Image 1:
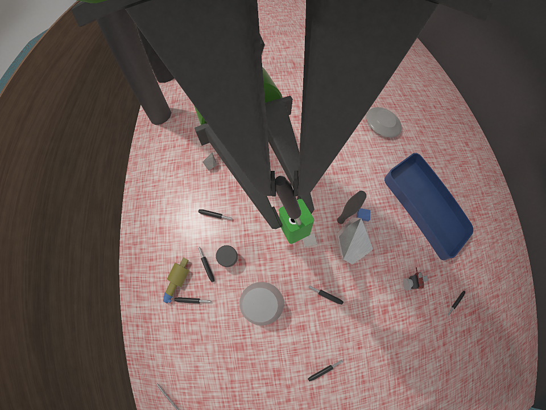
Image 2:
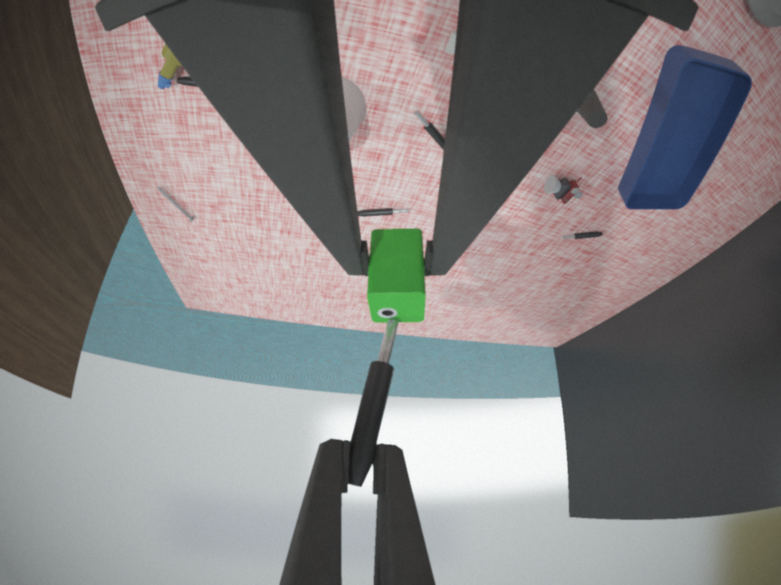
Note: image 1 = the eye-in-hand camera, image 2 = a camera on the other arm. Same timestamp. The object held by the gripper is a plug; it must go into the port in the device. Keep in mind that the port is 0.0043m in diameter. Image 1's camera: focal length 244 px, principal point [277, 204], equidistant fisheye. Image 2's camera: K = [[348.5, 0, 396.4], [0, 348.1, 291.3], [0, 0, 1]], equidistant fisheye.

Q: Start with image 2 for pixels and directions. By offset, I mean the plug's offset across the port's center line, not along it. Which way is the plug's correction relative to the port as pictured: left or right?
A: Left
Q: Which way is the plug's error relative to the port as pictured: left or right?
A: Right
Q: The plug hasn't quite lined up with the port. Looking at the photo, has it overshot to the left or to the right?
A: It has overshot to the right.
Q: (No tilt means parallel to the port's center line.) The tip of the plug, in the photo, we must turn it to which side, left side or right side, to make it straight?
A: left
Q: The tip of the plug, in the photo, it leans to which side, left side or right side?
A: right
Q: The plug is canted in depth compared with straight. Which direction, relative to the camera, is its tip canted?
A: Away from the camera
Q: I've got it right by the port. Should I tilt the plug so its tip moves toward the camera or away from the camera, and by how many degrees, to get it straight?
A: Tip toward the camera, 3.2°
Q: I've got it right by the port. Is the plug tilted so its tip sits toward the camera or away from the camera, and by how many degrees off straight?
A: Tip away from the camera, 3.2°
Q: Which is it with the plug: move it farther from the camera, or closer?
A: Move it closer to the camera, 3.8 mm.
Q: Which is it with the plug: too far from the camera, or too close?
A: Too far from the camera, 3.8 mm.
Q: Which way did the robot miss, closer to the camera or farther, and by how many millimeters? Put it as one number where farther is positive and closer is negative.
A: +3.8 mm
